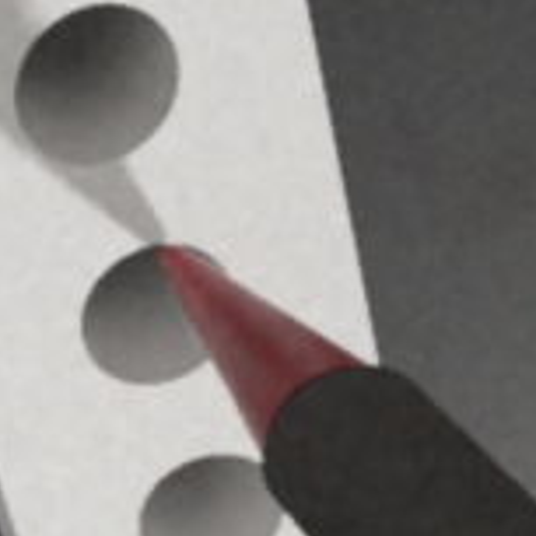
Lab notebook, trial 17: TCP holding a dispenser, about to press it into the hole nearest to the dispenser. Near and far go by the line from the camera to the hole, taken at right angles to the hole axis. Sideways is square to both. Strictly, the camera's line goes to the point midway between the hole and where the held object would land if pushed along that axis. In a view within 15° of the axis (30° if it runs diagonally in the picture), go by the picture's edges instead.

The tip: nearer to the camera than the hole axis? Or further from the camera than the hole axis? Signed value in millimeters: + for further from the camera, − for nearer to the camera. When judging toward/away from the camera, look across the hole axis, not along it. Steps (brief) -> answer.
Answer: Tip at (171, 254), hole at (157, 316)
Gap along the axis ≈ 1.1 mm
Pushed straight in, it lands at (167, 246)
Its miss has a component of 57.6 px nearer to the camera
Scale that way ≈ 17.42 px/mm
Offset = 57.6 / 17.42 = 3.3 mm
Final answer: -3.3
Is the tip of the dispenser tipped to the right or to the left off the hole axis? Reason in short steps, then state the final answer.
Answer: Tip at (171, 254)
20 mm back along its center line: (330, 428)
If it were straight, that would be at (260, 438)
The difference has a component of 67.9 px to the right
At about 25.15 px/mm, that's 67.9 / 25.15 = 2.7 mm
Its rear end leans asin(2.7 / 20) = 8° that way, so its tip points to the left
Final answer: left
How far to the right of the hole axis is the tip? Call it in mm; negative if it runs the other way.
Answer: +1.8
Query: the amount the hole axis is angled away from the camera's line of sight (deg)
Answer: 27
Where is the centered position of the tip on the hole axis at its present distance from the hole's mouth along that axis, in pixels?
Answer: (161, 325)
